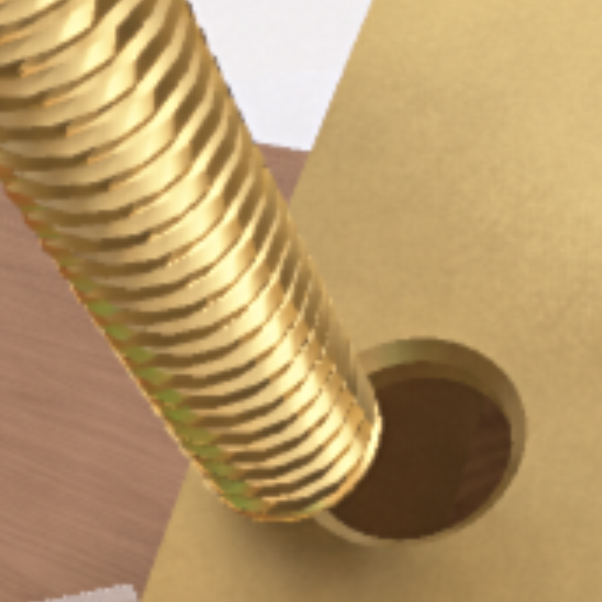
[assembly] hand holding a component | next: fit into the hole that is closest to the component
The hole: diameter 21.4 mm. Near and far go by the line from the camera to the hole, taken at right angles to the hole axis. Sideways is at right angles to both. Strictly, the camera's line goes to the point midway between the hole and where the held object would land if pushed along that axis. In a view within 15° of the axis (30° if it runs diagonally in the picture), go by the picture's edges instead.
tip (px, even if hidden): (291, 440)
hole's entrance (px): (405, 439)
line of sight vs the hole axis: 33 degrees
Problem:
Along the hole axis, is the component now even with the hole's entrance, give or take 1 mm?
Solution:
yes
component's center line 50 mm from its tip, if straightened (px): (132, 126)
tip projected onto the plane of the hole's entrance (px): (294, 445)
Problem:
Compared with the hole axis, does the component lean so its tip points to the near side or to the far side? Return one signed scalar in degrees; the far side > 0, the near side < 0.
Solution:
+1
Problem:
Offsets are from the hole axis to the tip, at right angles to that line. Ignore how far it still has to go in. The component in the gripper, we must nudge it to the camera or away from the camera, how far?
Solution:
To the camera, 5 mm.
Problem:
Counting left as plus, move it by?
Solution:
-11 mm
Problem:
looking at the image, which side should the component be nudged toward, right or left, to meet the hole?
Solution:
right
